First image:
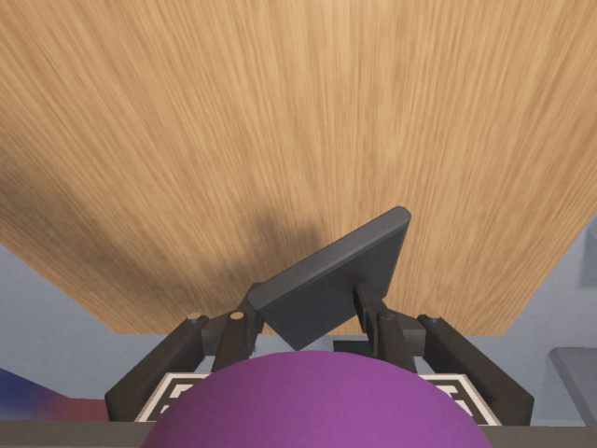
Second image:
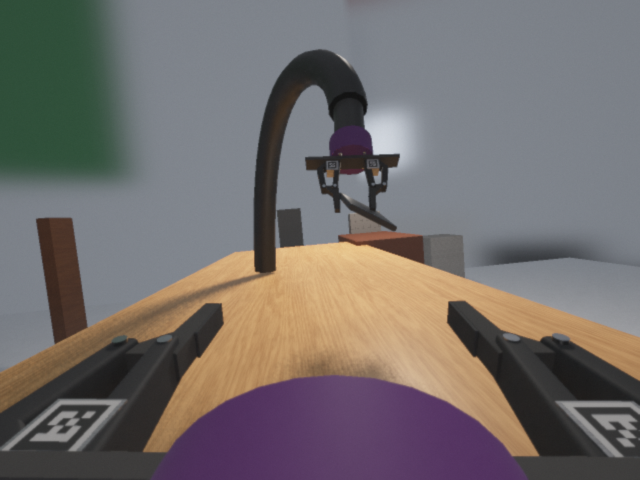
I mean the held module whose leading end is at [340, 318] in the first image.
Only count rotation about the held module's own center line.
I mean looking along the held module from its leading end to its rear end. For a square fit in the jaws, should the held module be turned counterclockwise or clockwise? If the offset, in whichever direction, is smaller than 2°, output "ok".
counterclockwise
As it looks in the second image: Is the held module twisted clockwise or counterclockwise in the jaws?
clockwise
